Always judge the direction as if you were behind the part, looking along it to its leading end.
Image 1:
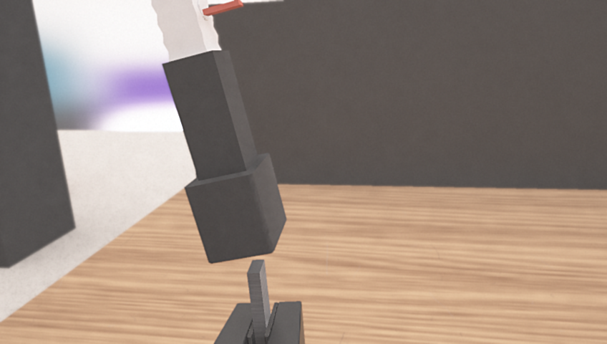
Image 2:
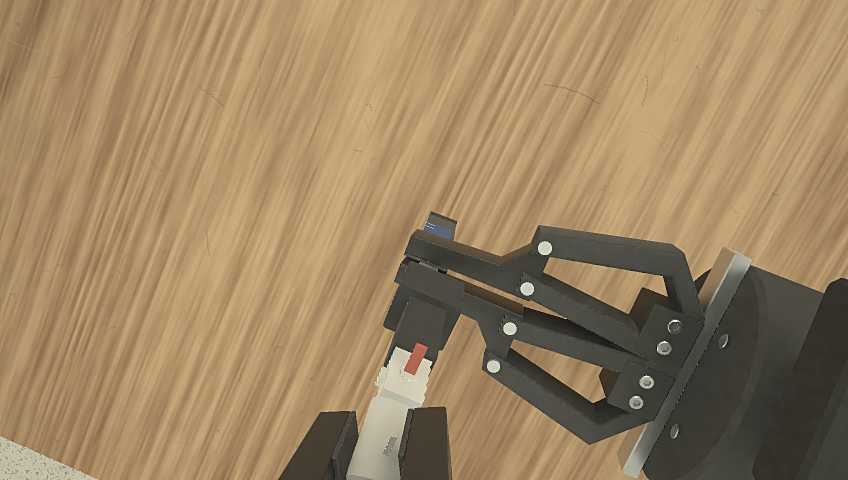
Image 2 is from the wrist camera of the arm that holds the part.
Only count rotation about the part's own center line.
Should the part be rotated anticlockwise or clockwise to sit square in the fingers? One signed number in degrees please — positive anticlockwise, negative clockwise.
27.9
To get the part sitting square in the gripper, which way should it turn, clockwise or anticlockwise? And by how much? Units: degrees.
27.9° anticlockwise
